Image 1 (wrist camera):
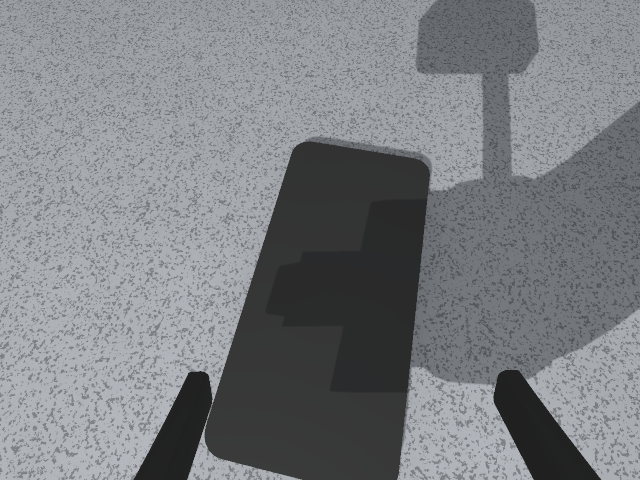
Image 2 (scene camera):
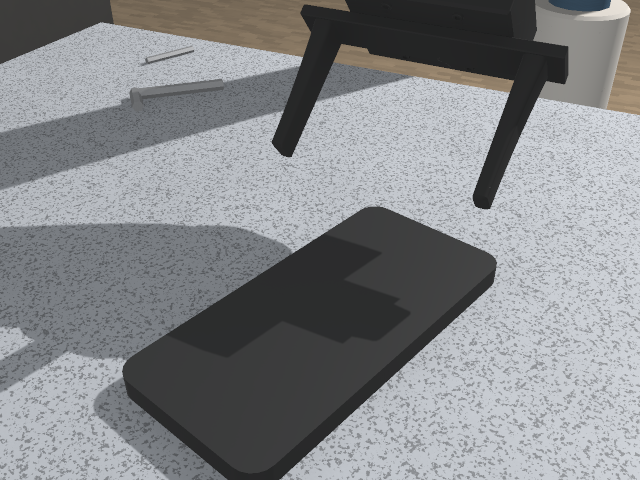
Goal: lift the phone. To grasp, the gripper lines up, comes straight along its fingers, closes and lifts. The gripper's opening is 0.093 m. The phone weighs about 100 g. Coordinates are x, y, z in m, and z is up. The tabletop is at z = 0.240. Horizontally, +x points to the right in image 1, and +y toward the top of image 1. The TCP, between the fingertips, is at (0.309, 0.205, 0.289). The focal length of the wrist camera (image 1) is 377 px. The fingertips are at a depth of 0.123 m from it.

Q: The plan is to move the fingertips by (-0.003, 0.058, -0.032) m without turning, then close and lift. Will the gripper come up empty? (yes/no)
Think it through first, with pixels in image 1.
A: Open fingertips: (238, 262) and (435, 261)
Their height above the table: 0.017 m
Way in: clear.
Between the pads: nothing. They close 0.001 m to the side of it.
Answer: yes
